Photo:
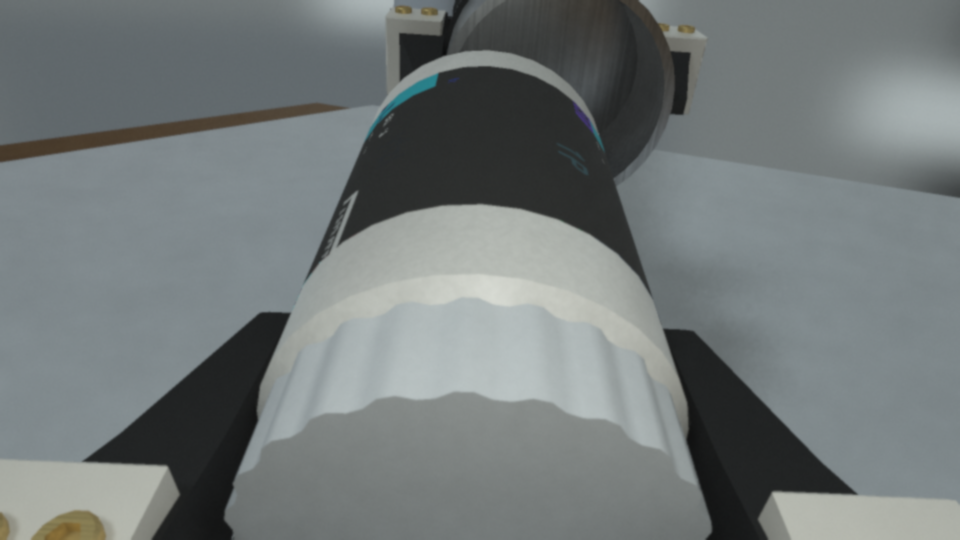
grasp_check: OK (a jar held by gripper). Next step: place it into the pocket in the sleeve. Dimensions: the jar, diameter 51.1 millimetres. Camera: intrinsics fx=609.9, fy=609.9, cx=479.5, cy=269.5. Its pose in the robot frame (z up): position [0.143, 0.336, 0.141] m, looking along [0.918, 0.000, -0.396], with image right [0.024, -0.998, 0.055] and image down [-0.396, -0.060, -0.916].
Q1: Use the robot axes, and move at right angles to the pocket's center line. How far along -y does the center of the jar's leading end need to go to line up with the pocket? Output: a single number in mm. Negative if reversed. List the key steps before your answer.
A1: Move right ≈ 18.8 mm, along [-0.01, -0.98, 0.22]
Move to the far side ≈ -3.6 mm, along [0.15, -0.22, -0.96]
y: 18.8 × -0.98 + -3.6 × -0.22 = -17.6 mm
Final answer: 17.6
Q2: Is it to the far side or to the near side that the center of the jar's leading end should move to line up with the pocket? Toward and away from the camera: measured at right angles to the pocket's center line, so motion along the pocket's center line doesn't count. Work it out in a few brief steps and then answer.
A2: Leading end at (483, 166), pocket at (556, 101)
Gap along the axis ≈ 26.2 mm
Pushed straight in, it lands at (484, 126)
Its miss has a component of 13.9 px to the far side
Scale that way ≈ 3.85 px/mm
Offset = 13.9 / 3.85 = 3.6 mm
Final answer: near side
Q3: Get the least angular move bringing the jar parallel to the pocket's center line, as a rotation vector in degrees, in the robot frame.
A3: [0, 4, 0]
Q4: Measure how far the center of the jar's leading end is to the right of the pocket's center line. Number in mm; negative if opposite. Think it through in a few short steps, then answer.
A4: Leading end at (483, 166), pocket at (556, 101)
Gap along the axis ≈ 26.2 mm
Pushed straight in, it lands at (484, 126)
Its miss has a component of 74.4 px left
Scale that way ≈ 3.96 px/mm
Offset = 74.4 / 3.96 = 18.8 mm
Final answer: -18.8
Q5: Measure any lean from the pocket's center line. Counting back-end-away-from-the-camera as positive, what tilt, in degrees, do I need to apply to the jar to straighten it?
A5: -4 degrees
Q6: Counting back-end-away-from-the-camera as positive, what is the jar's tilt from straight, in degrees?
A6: 4 degrees
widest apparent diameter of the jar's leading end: 214 px
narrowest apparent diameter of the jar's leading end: 194 px
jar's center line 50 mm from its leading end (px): (477, 311)
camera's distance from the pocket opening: 16.0 cm
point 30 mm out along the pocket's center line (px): (569, 143)
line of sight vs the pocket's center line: 18°
